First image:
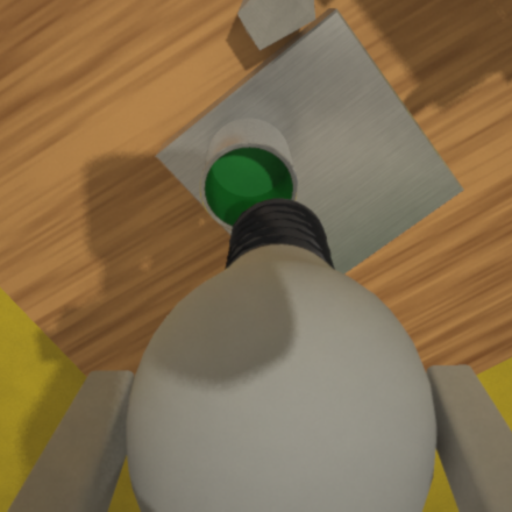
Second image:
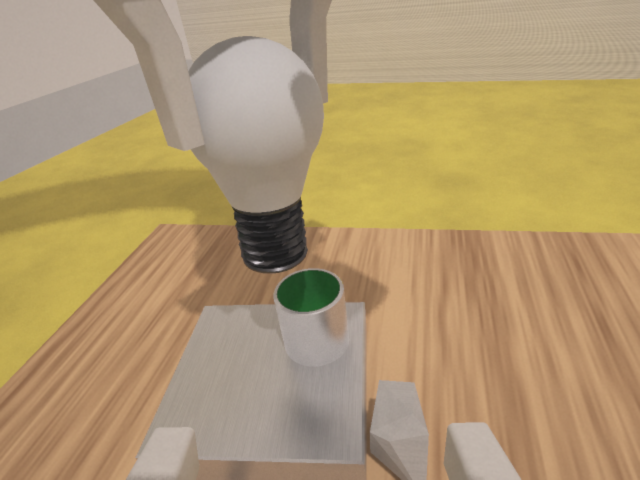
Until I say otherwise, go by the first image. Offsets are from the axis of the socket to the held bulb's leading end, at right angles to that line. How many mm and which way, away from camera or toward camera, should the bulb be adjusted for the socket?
7.6 mm toward the camera.

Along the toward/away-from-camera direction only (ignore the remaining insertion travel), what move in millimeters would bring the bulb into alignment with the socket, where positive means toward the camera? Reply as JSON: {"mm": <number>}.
{"mm": 7.6}

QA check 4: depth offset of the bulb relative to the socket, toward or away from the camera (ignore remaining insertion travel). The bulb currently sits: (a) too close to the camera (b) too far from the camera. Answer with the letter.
b

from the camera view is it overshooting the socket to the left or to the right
to the right

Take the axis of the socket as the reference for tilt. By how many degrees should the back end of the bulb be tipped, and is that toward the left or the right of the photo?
3°, toward the right.

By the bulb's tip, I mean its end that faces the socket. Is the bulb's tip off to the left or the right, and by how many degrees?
The right, 3°
